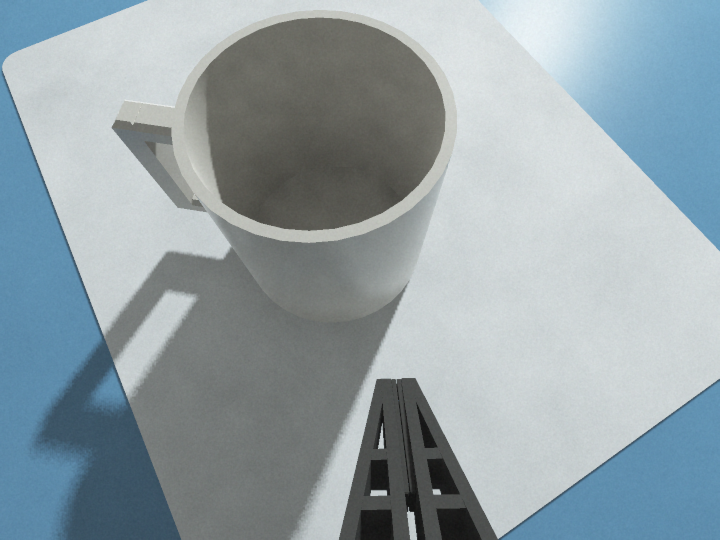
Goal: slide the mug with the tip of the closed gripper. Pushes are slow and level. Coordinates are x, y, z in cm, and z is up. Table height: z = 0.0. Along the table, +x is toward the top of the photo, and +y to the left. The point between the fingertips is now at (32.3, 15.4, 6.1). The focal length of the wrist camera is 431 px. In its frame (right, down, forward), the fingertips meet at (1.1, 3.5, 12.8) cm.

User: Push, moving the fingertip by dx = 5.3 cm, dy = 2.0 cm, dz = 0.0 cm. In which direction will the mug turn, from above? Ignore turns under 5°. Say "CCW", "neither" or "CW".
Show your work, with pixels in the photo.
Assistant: The push goes from (395, 387) to (331, 227).
In the photo, it goes mostly up.
The center of mass is at (313, 197). Projected to the push's height, it's at (306, 164).
The push's line passes through the center of mass.
Pushing up, through the center of mass, slides it with almost no turn.
Answer: neither

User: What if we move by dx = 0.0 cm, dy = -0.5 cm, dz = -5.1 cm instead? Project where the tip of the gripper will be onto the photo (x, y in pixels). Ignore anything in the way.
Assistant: (398, 399)

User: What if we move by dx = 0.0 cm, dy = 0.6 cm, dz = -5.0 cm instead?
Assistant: (371, 398)

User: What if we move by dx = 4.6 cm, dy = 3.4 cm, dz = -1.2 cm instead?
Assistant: (295, 257)
